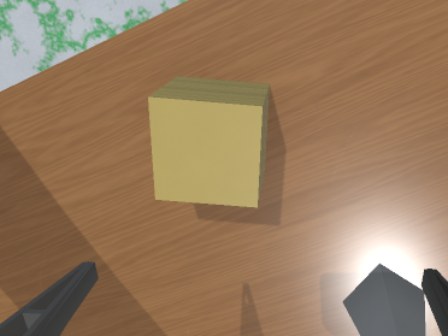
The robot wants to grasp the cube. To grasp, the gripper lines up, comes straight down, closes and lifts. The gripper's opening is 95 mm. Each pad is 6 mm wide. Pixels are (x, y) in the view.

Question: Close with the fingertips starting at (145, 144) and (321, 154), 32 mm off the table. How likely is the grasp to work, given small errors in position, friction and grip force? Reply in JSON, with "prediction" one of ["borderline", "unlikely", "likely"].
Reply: {"prediction": "likely"}
